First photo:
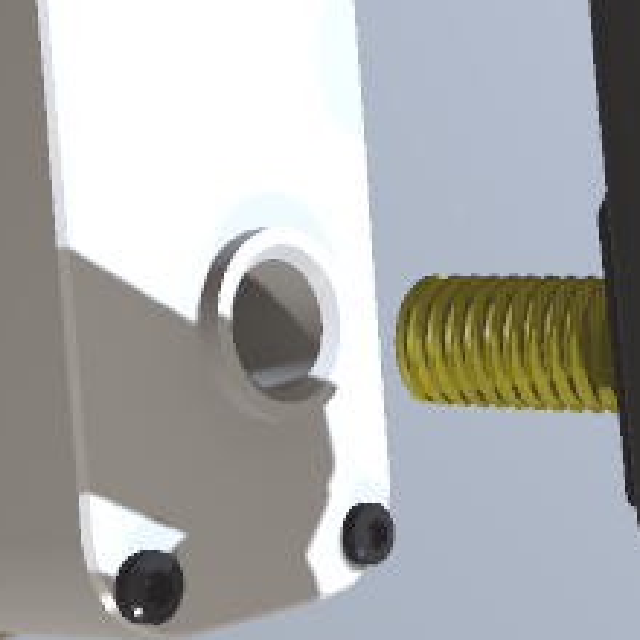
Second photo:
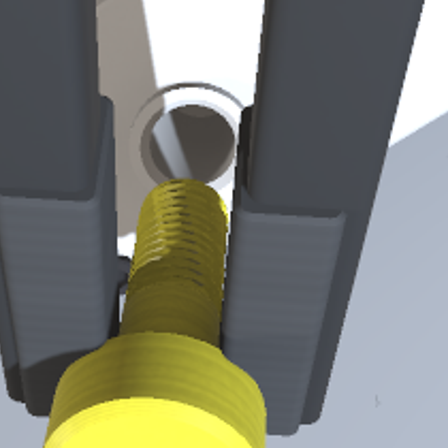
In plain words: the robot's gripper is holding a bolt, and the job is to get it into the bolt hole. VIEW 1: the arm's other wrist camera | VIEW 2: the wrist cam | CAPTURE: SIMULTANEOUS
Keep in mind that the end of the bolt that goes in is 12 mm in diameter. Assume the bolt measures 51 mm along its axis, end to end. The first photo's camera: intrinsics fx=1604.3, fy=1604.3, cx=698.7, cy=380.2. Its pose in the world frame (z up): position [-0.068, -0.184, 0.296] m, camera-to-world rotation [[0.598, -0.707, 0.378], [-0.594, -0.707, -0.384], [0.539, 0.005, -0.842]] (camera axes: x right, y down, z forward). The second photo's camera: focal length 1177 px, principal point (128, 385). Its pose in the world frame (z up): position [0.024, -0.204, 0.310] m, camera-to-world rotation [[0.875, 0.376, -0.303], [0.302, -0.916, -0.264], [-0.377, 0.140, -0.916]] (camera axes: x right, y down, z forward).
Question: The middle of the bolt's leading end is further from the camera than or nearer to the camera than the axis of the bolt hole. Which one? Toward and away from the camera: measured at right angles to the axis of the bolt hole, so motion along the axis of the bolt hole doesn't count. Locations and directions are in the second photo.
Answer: Further

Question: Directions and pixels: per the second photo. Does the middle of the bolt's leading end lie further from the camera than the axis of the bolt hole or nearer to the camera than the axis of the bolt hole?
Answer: Further

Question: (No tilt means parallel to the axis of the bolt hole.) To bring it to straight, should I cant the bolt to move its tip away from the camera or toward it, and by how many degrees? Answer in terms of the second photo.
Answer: Tip away from the camera, 6°

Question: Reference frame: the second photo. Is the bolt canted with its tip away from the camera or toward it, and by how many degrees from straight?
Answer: Tip toward the camera, 6°

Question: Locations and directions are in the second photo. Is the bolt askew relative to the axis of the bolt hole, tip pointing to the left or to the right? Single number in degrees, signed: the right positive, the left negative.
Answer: 0

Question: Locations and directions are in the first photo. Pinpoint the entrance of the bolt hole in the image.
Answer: (288, 324)

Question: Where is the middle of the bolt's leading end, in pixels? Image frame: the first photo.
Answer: (428, 339)

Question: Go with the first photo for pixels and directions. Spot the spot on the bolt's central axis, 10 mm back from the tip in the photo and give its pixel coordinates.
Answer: (526, 342)

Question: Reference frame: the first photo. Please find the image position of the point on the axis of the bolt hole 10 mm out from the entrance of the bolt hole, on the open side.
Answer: (373, 318)

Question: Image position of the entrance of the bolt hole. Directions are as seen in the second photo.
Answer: (192, 149)

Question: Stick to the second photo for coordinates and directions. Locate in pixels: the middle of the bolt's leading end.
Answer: (184, 214)

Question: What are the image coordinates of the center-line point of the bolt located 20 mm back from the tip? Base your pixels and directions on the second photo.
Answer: (173, 304)

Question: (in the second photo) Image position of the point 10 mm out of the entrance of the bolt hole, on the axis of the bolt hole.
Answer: (188, 178)

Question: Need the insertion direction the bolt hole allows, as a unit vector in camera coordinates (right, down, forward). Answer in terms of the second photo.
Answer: [0.09, -0.56, 0.82]

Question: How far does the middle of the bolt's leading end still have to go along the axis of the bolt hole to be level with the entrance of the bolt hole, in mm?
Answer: 14.0 mm

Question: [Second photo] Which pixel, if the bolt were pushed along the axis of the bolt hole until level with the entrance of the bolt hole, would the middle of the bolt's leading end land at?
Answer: (189, 171)

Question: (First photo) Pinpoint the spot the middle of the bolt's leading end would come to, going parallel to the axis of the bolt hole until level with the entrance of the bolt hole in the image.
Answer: (308, 346)
